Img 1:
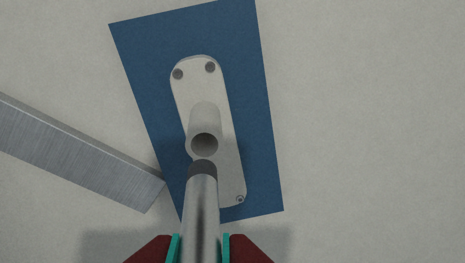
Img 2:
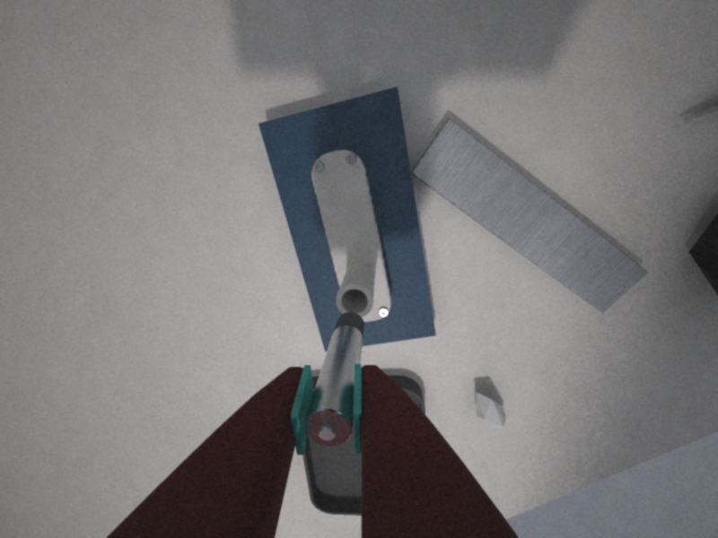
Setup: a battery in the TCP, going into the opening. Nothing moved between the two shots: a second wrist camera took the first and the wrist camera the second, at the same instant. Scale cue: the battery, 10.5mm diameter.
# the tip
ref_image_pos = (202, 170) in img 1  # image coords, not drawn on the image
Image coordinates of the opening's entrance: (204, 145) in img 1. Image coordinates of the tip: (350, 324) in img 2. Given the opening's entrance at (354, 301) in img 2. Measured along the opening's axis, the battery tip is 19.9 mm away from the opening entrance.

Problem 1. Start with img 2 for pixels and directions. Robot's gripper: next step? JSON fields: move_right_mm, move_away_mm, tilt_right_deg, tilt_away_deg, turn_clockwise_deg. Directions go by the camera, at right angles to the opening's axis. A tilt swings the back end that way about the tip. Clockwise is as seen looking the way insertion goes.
{"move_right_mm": -0.5, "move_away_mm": 0.3, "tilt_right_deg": 0, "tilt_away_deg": 0, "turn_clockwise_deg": 0}
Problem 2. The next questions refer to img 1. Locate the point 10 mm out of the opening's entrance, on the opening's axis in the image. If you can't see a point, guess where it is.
(204, 156)
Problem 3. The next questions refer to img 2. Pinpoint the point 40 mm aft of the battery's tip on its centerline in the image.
(331, 413)
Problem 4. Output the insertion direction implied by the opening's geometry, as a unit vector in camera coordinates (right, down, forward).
[0.07, -0.29, 0.95]
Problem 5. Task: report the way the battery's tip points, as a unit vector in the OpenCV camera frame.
[0.07, -0.29, 0.95]
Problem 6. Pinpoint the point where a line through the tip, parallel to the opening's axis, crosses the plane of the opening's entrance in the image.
(355, 301)
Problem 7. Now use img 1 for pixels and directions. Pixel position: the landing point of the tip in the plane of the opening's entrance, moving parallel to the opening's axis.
(203, 145)
